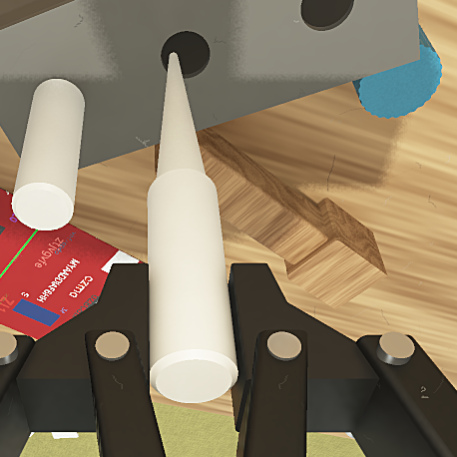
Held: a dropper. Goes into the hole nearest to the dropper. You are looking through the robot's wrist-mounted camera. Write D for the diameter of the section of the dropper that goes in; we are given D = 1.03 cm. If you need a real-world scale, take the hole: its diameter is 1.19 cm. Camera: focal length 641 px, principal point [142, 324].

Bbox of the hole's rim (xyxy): [160, 31, 209, 78]
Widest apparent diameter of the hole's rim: 50 px
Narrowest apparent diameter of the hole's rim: 47 px
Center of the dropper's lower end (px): [173, 56]
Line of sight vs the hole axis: 27°
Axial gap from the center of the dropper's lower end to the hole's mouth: 0.1 mm
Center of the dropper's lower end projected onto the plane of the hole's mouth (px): [173, 56]
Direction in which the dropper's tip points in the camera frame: [0.00, -0.76, 0.65]
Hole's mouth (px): [185, 55]
